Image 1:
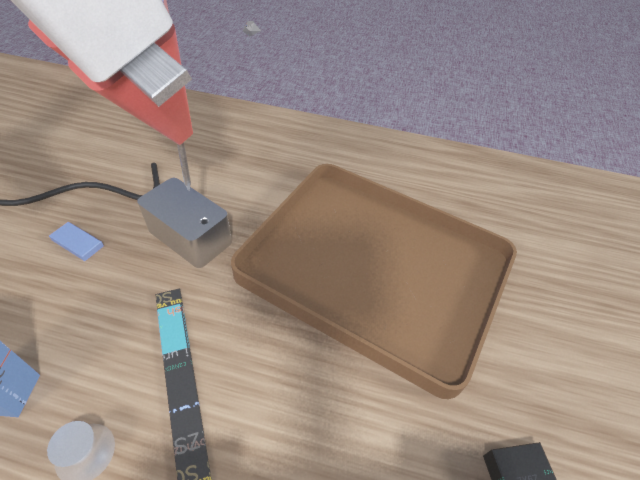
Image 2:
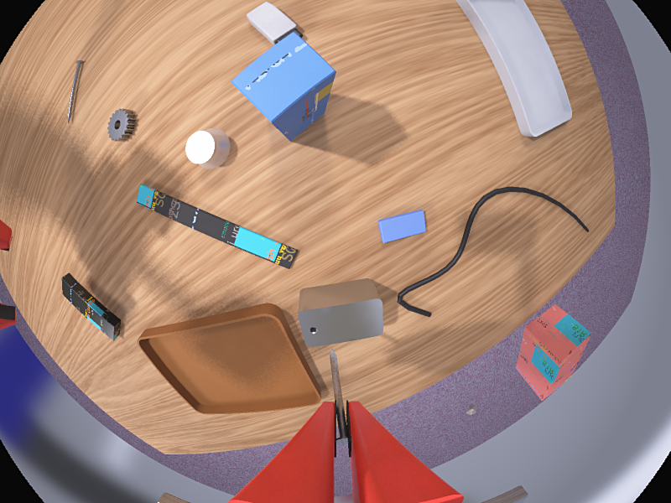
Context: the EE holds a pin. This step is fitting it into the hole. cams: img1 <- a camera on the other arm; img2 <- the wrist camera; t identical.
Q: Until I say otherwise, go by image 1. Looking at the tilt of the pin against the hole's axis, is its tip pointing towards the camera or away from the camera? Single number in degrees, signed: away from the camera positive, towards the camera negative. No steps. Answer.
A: -1

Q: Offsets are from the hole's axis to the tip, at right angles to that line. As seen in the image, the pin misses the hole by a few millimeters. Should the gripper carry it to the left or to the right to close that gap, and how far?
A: To the right, 4.9 mm

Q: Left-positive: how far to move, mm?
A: -4.9 mm

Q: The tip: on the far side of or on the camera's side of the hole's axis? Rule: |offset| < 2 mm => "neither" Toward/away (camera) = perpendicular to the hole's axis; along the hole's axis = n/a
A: far side

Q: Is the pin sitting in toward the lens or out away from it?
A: out

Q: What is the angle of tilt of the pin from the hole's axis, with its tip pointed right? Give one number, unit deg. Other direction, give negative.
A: -3
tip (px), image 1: (189, 190)
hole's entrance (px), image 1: (204, 221)
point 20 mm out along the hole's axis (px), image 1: (199, 200)
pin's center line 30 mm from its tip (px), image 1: (182, 154)
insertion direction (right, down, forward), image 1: [-0.05, 0.64, 0.77]
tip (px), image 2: (332, 348)
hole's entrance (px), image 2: (313, 330)
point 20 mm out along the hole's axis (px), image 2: (313, 349)
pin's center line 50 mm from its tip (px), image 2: (340, 414)
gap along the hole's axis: 20.5 mm
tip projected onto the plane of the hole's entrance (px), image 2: (329, 329)
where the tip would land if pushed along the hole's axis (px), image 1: (194, 211)

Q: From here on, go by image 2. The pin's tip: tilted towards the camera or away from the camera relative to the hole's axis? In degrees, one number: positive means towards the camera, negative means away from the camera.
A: +3

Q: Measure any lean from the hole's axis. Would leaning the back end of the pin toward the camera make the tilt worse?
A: No
